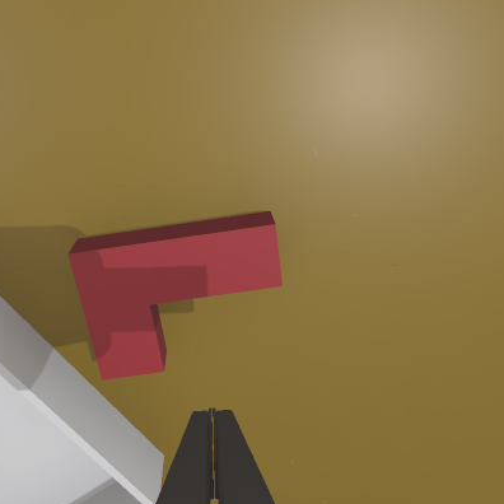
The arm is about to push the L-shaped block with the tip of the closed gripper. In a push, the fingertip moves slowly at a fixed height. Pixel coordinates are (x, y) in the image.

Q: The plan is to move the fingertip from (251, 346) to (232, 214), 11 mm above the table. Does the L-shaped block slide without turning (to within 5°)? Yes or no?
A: No
